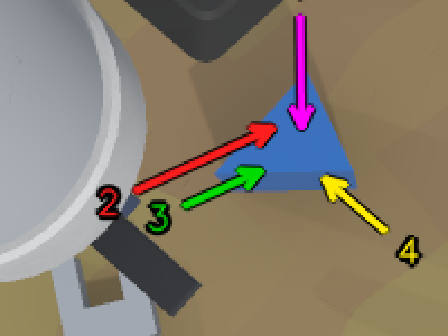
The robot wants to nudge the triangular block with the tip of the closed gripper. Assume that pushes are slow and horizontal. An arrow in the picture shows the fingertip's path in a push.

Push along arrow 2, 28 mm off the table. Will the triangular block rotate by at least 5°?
No.
